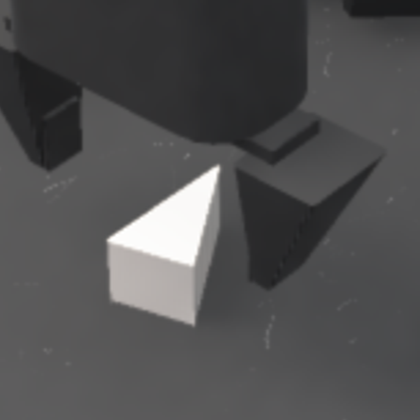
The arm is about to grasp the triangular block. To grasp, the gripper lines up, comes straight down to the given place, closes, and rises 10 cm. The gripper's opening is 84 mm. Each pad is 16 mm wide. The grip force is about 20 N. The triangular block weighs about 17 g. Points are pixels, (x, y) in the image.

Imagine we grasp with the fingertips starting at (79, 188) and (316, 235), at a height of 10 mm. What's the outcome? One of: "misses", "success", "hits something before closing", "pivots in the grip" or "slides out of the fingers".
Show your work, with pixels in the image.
Way in: clear.
The fingers overlap it by 14 mm from their tips.
Width at the pads: 9 mm
Once gripped, the pads press on it about 15° from head-on.
Weight: about 17 g
Center of mass: (174, 252), 25 mm horizontally from the middle of where it's gripped
The pads can hold that.
Answer: success
